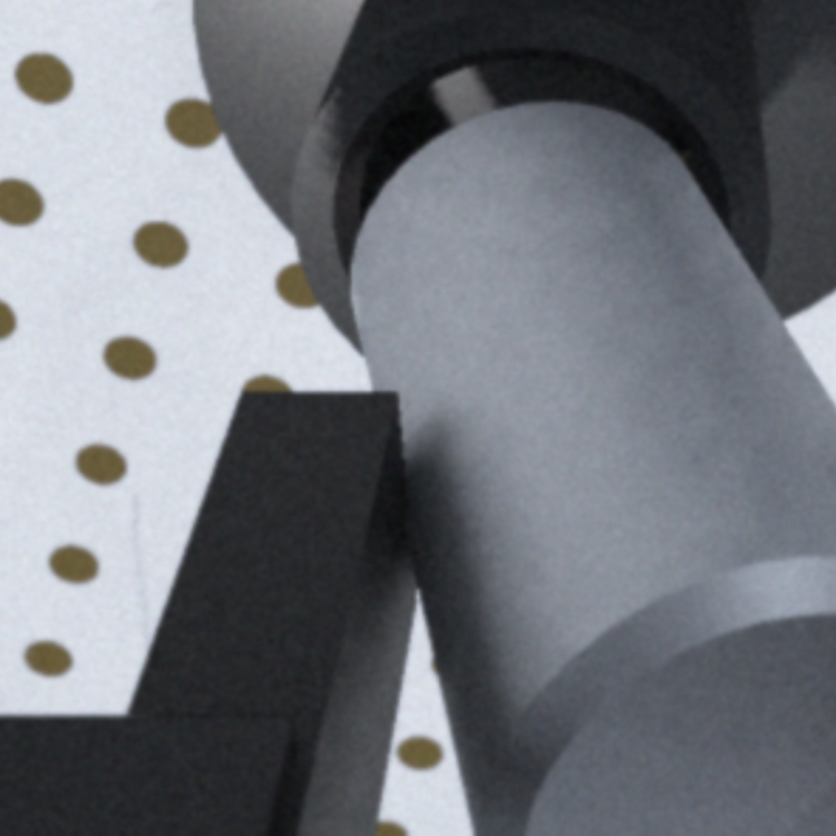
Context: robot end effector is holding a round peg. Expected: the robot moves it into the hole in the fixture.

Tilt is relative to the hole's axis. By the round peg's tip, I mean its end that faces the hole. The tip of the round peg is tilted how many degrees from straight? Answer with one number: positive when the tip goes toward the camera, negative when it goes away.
-3°

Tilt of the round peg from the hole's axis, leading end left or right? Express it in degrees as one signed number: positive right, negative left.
-17

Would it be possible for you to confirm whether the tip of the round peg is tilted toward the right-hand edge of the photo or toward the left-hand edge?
It is tilted toward the left-hand edge.
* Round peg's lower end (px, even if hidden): (528, 252)
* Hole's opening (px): (531, 226)
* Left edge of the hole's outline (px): (356, 202)
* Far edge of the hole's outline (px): (511, 369)
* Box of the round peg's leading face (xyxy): [372, 114, 675, 381]
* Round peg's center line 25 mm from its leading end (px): (603, 432)
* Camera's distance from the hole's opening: 14.8 cm
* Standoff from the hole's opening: 4 mm
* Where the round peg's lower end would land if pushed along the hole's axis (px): (531, 226)
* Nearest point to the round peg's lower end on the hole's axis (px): (528, 251)
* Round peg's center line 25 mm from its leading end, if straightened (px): (500, 442)
